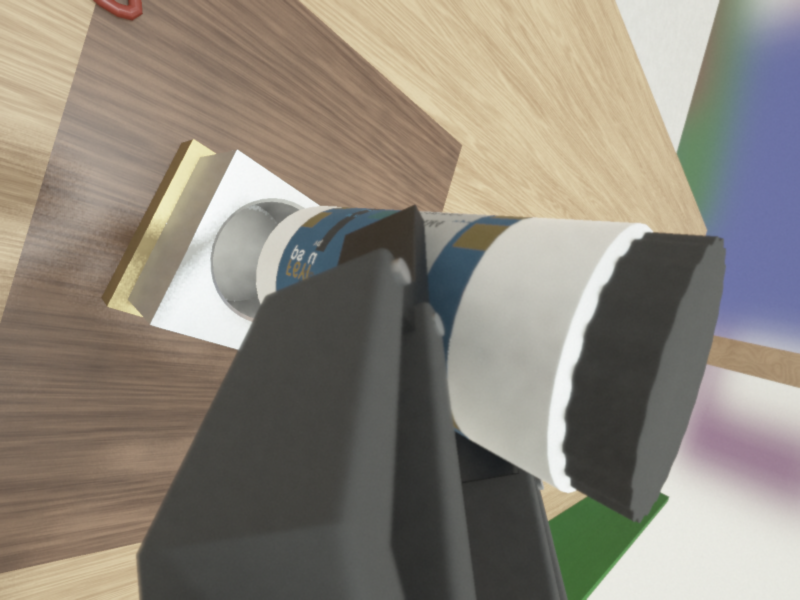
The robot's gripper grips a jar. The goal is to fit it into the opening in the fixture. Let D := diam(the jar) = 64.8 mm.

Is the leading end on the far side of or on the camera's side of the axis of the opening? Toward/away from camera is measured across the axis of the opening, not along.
Far side
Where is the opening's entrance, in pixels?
(277, 263)
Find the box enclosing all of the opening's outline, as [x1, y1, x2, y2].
[214, 202, 328, 320]
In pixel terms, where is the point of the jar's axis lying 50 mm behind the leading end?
(389, 295)
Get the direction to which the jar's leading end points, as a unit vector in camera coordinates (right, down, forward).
[-0.68, -0.20, 0.70]
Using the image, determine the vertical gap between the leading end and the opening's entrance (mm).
41.7 mm
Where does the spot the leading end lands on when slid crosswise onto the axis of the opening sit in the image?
(317, 275)
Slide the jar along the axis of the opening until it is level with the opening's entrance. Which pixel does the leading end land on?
(280, 263)
